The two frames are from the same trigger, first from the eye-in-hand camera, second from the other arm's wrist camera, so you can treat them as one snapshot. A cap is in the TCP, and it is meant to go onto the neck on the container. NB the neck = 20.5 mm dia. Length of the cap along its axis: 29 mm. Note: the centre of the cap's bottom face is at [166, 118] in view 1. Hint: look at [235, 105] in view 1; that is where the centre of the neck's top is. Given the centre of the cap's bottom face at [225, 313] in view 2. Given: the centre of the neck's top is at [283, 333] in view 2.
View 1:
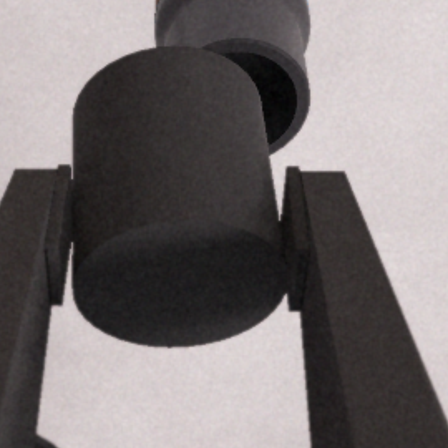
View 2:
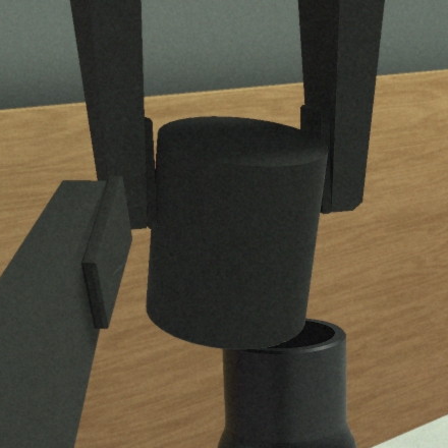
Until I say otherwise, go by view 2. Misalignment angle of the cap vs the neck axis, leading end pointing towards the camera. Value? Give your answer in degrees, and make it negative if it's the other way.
-10
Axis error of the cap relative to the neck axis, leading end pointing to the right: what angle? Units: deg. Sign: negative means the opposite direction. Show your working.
Leading end at [225, 313]
20 mm back along its center line: [237, 197]
If it were straight, that would be at [220, 191]
The difference has a component of 16.8 px to the right
At about 6.41 px/mm, that's 16.8 / 6.41 = 2.6 mm
Its rear end leans asin(2.6 / 20) = 7° that way, so its leading end points to the left
=> -7
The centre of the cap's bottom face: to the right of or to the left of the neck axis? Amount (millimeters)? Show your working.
Leading end at [225, 313], neck at [283, 333]
Gap along the axis ≈ 4.2 mm
Pushed straight on, it lands at [226, 338]
Its miss has a component of 57.3 px to the left
Scale that way ≈ 6.1 px/mm
Offset = 57.3 / 6.1 = 9.4 mm
=> left, 9.4 mm
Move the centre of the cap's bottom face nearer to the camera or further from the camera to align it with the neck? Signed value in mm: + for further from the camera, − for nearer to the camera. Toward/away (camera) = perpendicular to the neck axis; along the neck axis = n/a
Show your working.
View 2: leading end at [225, 313], neck at [283, 333]
View 1: leading end at [166, 118], neck at [235, 105]
Let g be the gap along the axis, d the offset away from view 2's camera, and s the offset to the right in view 2
s ≈ -9.4 mm
In view 2 it looks 3.4 mm out along the axis: 0.96 g + 0.28 d + 0.01 s = 3.4
In view 1 it looks 0.9 mm out along the axis: 0.53 g - 0.78 d + 0.33 s = 0.9
Solving: g = 4.3 mm, d = -2.2 mm
=> 2.2
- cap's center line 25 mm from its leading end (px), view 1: [177, 262]
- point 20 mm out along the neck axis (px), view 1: [240, 191]
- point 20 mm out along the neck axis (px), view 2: [280, 213]
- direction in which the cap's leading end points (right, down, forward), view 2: [-0.10, 0.91, 0.41]
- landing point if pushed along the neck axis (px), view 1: [166, 101]
